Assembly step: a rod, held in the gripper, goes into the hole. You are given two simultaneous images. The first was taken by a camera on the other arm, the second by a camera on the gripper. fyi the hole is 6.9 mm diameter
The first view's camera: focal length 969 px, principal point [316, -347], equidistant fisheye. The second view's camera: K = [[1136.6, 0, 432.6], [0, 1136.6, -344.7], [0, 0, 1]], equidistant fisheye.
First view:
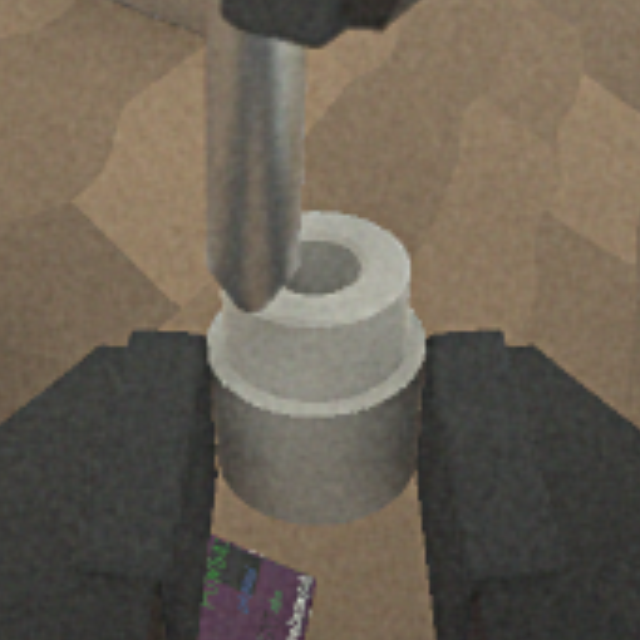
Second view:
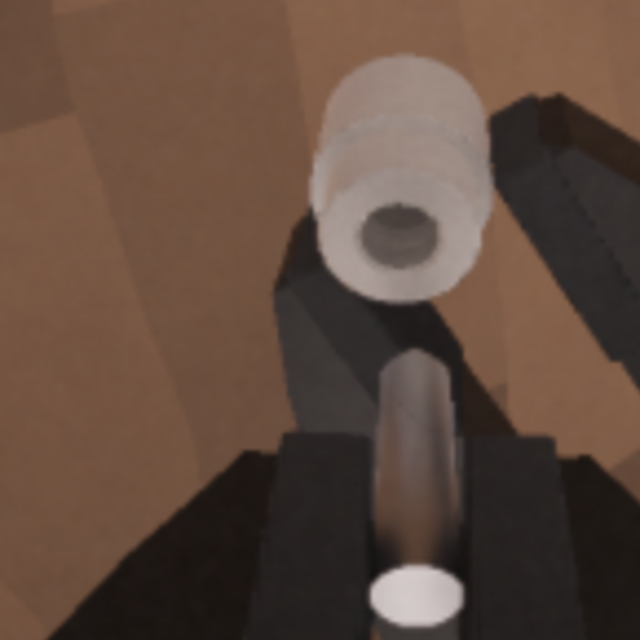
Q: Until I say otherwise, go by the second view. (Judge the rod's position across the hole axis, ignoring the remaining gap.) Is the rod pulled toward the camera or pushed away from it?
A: pushed
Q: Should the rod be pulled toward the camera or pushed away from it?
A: pulled
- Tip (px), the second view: [414, 359]
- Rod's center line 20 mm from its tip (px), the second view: [416, 495]
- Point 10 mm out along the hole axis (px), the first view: [313, 157]
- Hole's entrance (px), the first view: [314, 262]
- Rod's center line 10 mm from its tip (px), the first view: [253, 179]
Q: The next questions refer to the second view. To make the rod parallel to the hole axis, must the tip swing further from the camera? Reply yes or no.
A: No
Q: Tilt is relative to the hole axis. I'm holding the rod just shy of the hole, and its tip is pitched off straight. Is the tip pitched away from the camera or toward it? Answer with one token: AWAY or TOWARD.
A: AWAY
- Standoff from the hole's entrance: 4.4 mm
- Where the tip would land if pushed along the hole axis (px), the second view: [415, 332]
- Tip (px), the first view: [251, 301]
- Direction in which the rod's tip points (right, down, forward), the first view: [-0.04, 1.00, 0.01]
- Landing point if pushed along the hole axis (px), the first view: [254, 346]
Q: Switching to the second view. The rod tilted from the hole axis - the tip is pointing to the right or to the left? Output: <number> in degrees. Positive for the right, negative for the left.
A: -1
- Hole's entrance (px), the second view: [399, 239]
